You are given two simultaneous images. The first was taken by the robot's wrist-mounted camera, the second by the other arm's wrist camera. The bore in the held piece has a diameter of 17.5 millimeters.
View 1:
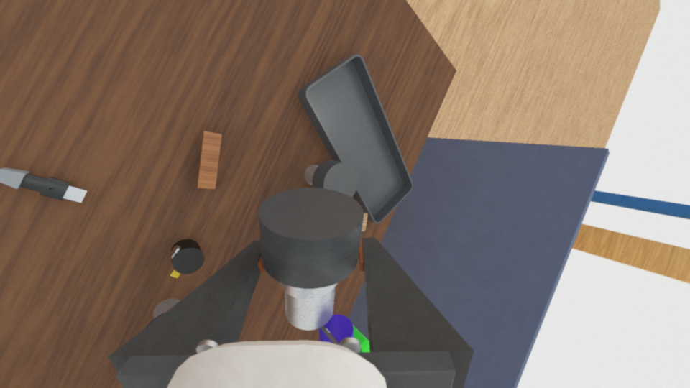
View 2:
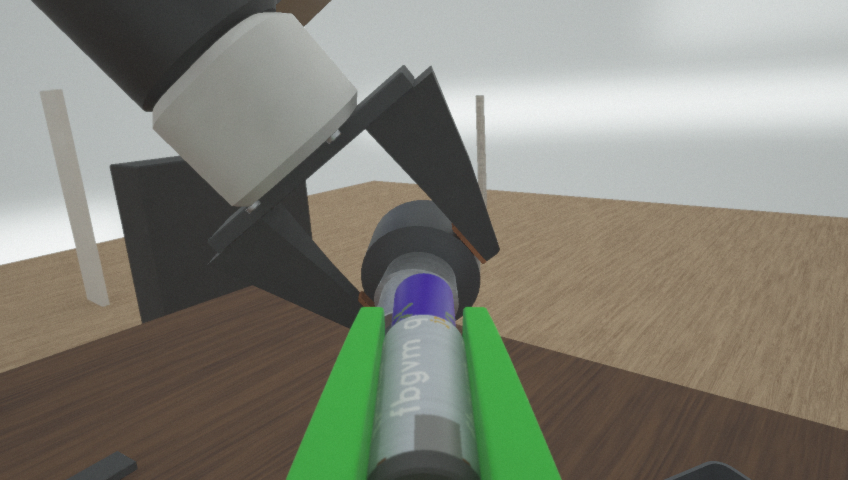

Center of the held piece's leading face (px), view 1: (309, 309)
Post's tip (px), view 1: (336, 328)
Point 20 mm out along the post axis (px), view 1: (334, 300)
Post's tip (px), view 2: (423, 299)
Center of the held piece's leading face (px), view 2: (408, 343)
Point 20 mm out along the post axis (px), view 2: (423, 268)
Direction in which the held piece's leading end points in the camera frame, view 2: [-0.09, 0.45, -0.89]
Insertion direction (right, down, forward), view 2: [0.00, 0.40, -0.92]
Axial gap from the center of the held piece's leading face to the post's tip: 2.3 mm
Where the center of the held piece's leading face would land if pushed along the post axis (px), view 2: (408, 347)
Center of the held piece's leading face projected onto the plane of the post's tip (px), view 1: (309, 312)

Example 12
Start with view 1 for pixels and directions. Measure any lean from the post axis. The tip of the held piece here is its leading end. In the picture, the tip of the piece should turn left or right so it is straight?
right

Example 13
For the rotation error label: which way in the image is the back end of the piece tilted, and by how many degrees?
Right, 6.2°

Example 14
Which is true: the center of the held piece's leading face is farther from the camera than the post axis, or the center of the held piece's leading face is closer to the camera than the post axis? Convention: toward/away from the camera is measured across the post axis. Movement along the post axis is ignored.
Farther

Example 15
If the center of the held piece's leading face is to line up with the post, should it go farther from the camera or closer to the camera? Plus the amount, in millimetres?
Closer, 12.2 mm

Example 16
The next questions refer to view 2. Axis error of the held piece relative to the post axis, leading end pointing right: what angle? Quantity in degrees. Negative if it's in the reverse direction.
-5.0

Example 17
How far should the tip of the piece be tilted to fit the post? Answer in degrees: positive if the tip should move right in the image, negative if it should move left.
+5.0°
